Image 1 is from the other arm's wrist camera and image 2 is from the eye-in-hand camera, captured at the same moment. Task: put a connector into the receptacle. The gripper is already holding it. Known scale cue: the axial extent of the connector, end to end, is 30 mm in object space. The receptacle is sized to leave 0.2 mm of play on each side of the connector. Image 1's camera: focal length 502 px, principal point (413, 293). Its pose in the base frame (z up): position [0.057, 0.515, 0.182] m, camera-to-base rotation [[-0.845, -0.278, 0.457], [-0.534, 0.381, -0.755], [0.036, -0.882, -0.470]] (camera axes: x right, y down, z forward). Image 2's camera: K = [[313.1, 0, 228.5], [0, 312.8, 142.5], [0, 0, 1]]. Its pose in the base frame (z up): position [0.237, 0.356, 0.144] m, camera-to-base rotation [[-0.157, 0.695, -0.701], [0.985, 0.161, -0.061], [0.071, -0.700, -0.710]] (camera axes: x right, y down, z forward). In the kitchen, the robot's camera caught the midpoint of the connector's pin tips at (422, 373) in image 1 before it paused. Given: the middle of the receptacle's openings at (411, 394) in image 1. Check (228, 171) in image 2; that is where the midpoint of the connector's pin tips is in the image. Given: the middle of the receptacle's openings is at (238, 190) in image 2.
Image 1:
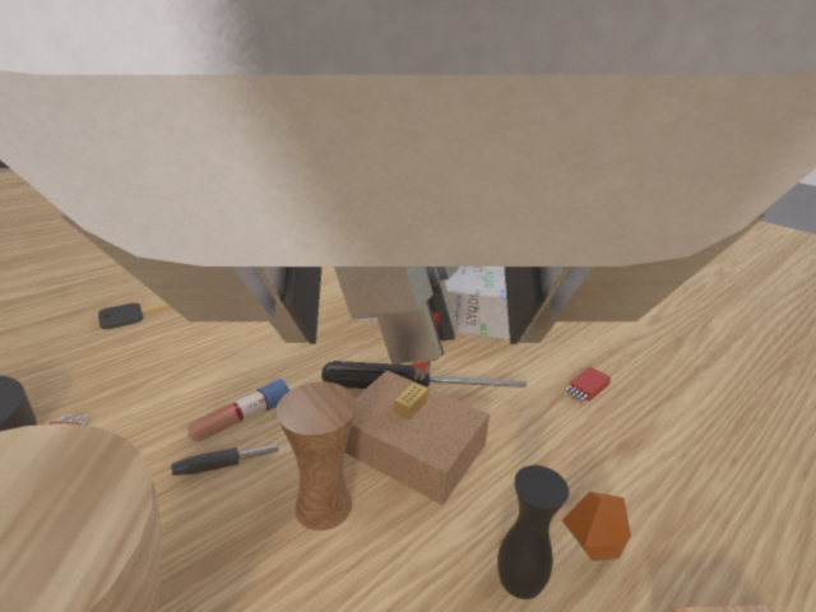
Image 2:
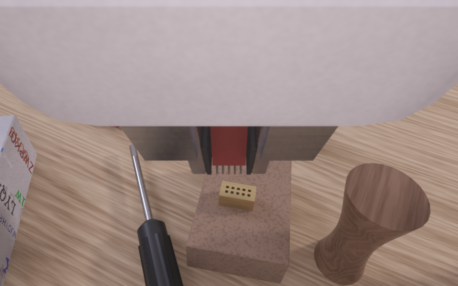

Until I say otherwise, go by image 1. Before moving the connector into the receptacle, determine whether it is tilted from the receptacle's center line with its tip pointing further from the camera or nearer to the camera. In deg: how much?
4° nearer
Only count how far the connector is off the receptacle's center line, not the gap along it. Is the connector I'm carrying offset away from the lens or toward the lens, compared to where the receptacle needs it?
It's offset away from the lens.
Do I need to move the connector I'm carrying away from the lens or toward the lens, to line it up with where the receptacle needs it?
I need to move it toward the lens.
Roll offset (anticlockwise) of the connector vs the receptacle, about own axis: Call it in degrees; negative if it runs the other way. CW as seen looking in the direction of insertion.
9
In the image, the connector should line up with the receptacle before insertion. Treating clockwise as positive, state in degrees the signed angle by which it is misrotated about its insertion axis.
-9°
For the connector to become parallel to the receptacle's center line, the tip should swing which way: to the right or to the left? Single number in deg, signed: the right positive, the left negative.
2
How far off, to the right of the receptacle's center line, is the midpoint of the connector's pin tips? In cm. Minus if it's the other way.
0.5
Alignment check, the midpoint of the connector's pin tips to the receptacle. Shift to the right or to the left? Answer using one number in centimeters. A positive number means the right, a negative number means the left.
-0.5
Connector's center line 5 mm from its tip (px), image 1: (423, 364)
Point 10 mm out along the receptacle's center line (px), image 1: (412, 377)
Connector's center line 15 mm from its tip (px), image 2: (228, 146)
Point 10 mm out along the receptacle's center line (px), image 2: (240, 177)
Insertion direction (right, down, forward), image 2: [-0.07, 0.70, 0.71]
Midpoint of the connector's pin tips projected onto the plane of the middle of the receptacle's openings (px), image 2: (227, 184)
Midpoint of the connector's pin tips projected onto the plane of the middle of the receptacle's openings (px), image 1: (421, 390)
